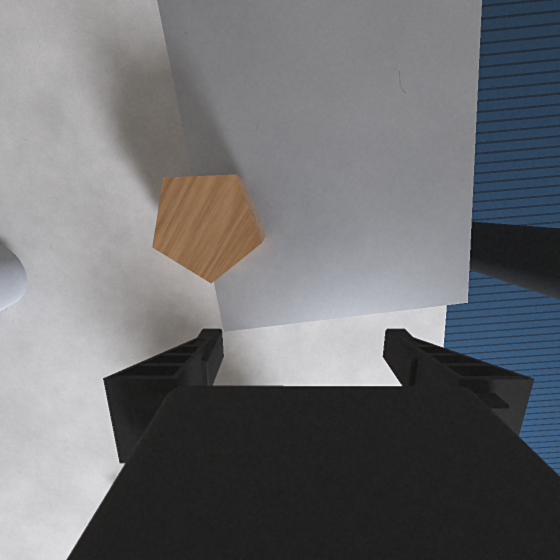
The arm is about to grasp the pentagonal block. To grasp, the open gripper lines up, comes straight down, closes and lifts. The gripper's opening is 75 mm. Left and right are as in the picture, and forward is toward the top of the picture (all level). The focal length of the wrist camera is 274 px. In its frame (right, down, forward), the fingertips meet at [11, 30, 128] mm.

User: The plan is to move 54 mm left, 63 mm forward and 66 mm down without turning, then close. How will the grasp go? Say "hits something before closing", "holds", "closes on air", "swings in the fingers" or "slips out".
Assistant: holds

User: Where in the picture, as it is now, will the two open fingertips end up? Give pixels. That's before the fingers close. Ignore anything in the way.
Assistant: [155, 204] and [271, 204]

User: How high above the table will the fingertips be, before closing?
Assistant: 27 mm

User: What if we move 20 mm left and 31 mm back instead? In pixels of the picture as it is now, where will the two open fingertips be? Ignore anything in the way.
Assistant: [186, 399] and [337, 399]

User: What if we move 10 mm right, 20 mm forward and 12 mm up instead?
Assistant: [239, 313] and [424, 313]
